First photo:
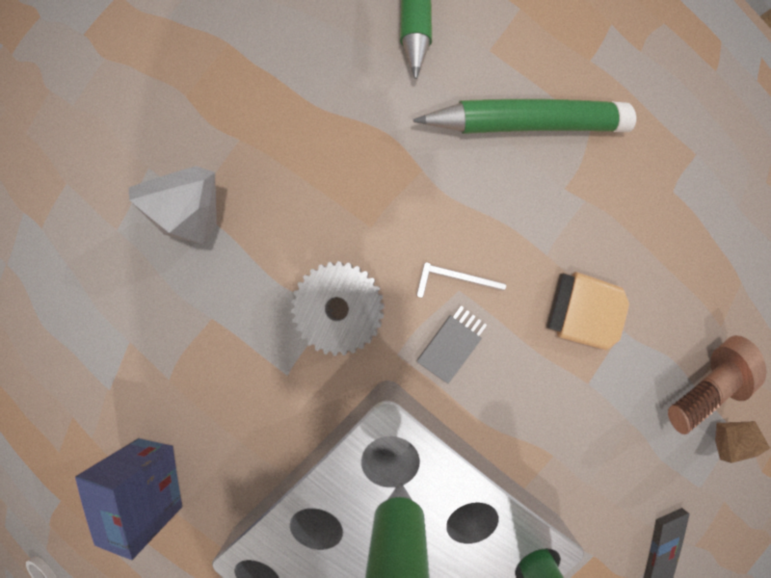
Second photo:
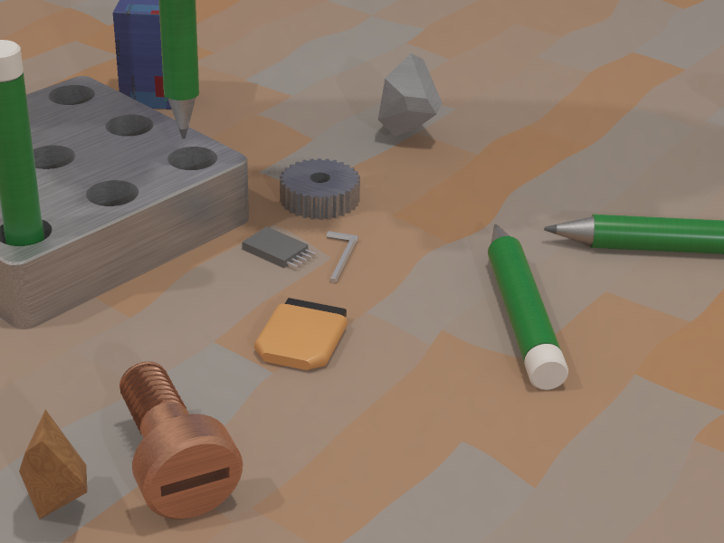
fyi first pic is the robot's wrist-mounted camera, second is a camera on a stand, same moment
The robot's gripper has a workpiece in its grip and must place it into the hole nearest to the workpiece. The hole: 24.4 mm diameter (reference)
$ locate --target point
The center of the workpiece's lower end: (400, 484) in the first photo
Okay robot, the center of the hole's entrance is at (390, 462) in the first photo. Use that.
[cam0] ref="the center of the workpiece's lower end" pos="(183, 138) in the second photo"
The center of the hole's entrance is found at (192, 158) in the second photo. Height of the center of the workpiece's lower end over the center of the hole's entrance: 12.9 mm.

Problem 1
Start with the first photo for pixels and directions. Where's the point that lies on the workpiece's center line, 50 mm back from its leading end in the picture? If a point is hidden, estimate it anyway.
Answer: (397, 568)

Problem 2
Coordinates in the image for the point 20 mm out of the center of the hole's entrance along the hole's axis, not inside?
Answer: (390, 486)

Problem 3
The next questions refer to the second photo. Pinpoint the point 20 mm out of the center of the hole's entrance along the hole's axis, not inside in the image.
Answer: (190, 121)

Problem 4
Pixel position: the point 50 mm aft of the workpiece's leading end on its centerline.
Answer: (179, 40)

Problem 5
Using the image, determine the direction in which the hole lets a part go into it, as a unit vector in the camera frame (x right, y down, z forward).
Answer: [-0.03, 0.83, 0.55]

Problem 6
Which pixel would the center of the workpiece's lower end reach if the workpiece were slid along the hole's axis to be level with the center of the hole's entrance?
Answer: (185, 161)

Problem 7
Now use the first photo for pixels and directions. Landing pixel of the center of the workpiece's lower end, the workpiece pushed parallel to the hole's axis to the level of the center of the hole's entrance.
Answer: (399, 469)

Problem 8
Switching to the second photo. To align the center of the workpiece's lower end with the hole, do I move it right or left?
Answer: Right

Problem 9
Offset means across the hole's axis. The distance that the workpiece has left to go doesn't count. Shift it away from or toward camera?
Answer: Away

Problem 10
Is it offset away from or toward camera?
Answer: Toward

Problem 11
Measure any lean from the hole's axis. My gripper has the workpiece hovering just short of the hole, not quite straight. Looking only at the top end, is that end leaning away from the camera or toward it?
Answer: Away from the camera.

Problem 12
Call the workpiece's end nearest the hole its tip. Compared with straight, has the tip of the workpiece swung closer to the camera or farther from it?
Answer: closer

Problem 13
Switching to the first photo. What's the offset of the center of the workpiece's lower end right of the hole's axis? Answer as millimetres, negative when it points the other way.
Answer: 4

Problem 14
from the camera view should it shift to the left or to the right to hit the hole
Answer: to the left
